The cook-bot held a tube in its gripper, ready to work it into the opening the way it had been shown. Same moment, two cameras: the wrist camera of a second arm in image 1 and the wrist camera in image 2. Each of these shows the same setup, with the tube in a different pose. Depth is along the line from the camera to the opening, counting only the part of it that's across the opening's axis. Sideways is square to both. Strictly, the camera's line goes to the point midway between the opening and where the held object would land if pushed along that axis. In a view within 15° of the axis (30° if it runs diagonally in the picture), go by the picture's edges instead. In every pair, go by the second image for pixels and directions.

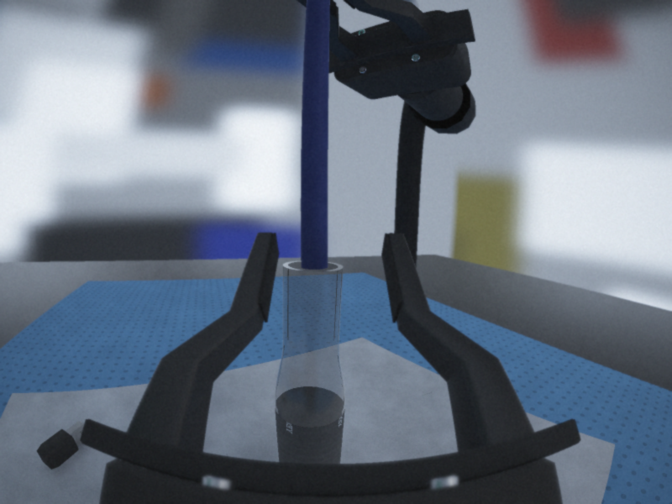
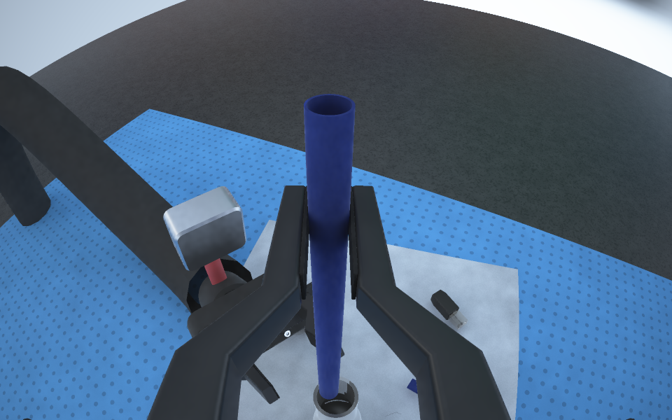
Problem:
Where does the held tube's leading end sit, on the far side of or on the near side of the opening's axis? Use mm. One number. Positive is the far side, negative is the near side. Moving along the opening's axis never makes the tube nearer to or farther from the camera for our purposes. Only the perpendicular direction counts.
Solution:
3.5
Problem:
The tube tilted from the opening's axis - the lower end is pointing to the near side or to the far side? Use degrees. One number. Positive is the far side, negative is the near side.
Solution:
-2
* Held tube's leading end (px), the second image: [328, 390]
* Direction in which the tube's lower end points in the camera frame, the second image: [-0.02, 0.73, 0.68]
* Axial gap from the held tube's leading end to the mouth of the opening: 0.4 mm

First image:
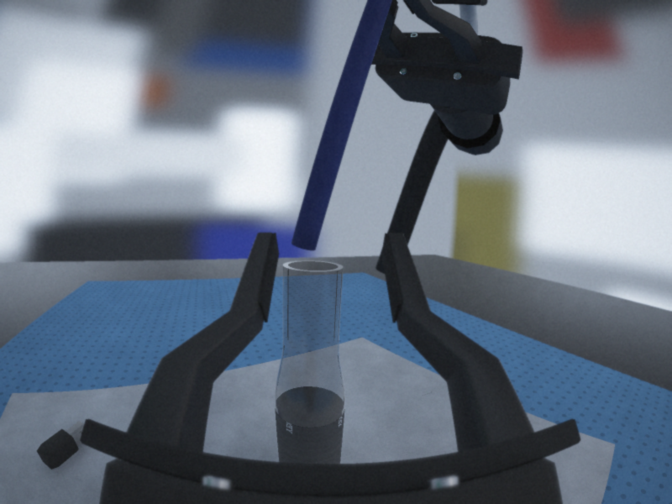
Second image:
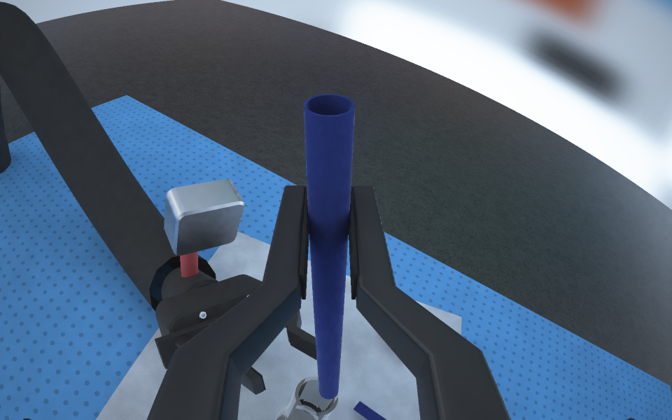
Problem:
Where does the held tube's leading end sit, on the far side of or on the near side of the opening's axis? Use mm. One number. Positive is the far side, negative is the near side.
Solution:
2.7
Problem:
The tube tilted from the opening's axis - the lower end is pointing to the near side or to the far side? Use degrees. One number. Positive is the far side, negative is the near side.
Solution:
10
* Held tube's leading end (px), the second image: [328, 390]
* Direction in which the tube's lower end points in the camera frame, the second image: [-0.02, 0.73, 0.68]
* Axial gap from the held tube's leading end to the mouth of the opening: 6.9 mm

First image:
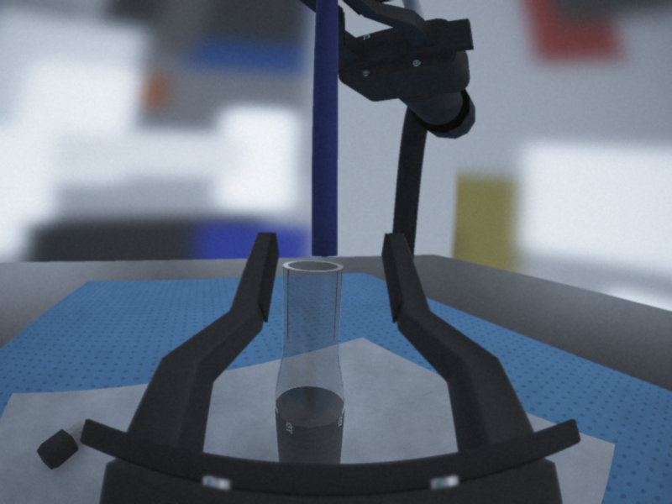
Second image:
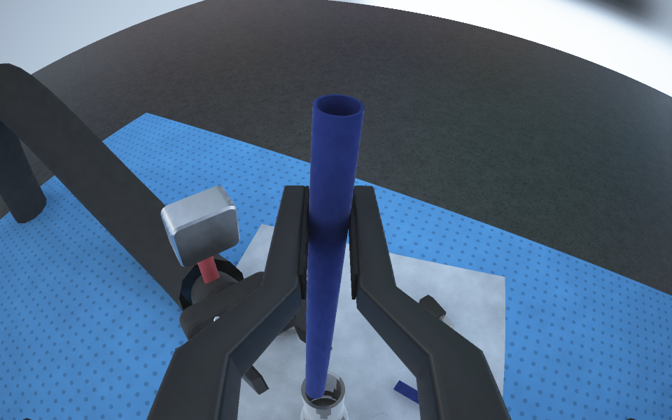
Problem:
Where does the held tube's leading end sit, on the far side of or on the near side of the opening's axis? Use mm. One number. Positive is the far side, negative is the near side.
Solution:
-1.5
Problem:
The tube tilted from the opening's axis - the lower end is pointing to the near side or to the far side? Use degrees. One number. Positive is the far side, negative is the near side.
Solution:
0
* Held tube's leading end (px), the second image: [315, 390]
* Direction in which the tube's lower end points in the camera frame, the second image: [-0.07, 0.73, 0.68]
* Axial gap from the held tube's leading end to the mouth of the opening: 4.3 mm

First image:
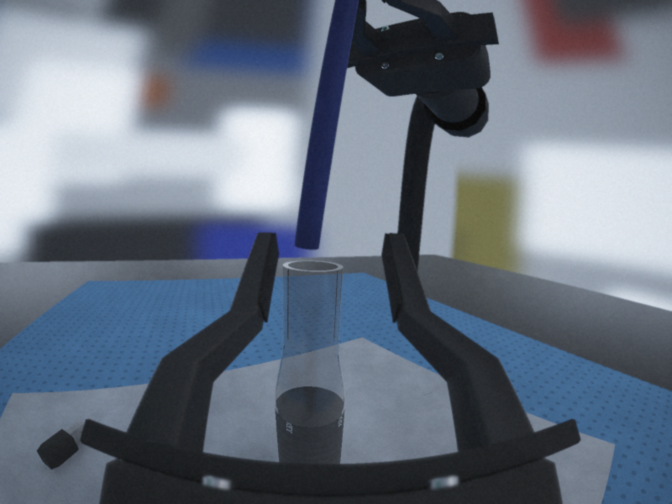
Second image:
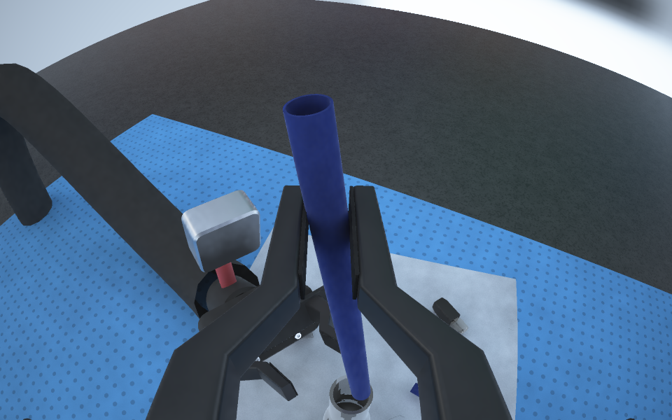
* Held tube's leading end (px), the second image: [361, 391]
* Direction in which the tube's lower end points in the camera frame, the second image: [0.12, 0.73, 0.67]
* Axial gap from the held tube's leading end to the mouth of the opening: 6.7 mm

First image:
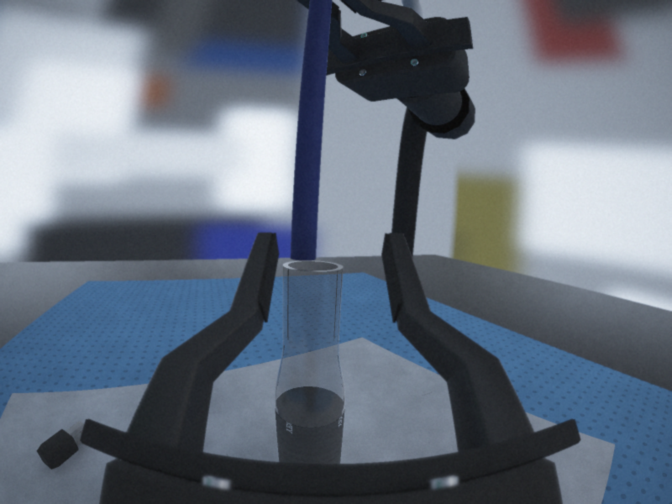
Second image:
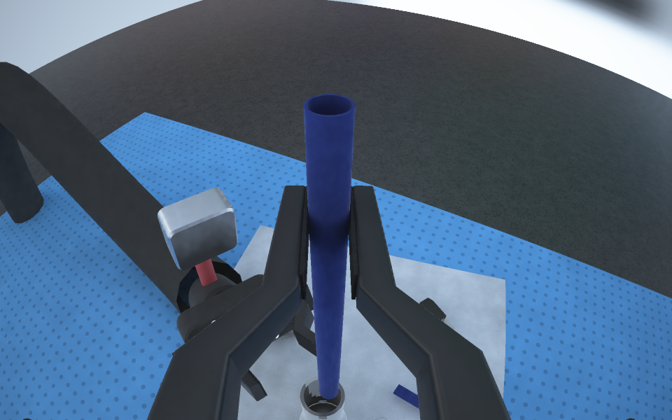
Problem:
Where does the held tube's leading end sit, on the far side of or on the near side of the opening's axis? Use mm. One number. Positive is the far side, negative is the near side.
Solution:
2.1
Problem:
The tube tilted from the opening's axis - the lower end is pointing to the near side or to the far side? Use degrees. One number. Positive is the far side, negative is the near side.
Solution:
0
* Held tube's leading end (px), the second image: [328, 390]
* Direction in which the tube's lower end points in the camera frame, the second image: [-0.02, 0.73, 0.68]
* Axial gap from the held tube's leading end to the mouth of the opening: 2.4 mm
